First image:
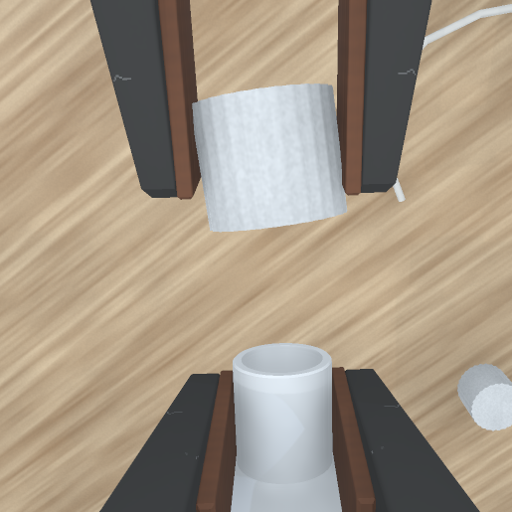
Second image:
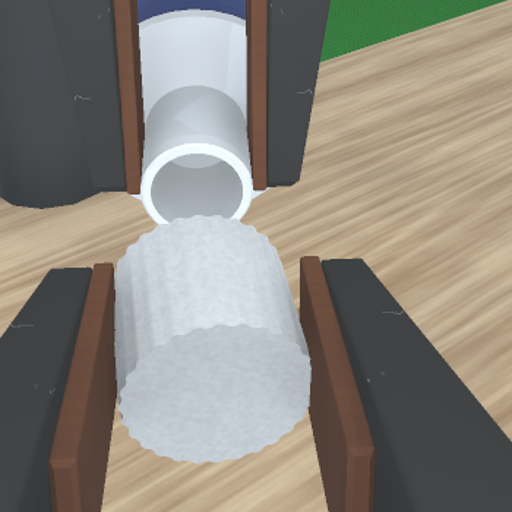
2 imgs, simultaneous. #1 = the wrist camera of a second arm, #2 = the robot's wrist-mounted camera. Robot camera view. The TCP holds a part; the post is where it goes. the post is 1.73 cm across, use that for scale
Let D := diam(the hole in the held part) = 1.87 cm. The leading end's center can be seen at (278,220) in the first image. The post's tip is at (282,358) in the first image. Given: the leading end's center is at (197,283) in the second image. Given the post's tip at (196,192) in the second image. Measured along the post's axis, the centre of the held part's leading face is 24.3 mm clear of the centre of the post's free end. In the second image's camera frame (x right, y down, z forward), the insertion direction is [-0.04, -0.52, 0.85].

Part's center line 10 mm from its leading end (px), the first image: (269,157)
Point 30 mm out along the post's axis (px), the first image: (277,183)
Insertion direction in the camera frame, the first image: [0.02, 0.97, 0.23]
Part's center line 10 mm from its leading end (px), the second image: (208,338)
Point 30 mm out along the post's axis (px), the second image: (199,326)
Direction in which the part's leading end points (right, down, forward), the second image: [-0.15, -0.54, 0.83]
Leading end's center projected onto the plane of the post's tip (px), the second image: (196,181)
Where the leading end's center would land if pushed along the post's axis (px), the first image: (282,362)
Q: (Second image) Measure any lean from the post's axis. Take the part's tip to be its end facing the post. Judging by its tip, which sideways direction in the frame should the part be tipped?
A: Right
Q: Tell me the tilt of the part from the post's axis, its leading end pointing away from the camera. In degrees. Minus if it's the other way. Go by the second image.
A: -2
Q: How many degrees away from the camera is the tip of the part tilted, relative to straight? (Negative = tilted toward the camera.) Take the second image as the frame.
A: -2°
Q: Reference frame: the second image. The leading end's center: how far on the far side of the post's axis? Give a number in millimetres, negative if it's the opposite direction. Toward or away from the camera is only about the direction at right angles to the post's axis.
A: -2.2
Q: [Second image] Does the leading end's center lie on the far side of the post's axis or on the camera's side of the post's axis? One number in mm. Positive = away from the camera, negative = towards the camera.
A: -2.2
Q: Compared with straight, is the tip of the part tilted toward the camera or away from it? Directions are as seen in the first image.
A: The tip is tilted 2° toward the camera.
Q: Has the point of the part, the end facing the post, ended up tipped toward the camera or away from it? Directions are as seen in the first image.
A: Toward the camera
